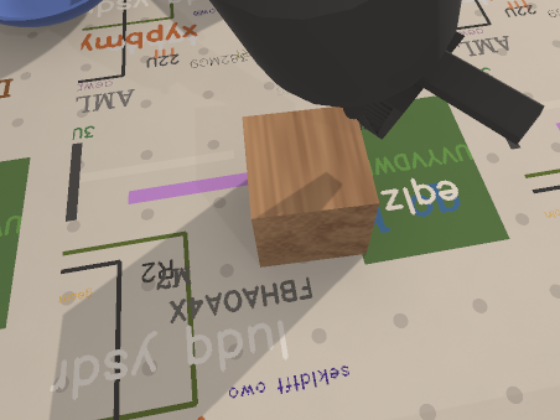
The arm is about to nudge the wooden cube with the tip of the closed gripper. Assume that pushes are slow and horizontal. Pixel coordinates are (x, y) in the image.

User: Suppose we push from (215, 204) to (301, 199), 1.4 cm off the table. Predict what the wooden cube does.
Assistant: It slides along with almost no turn.
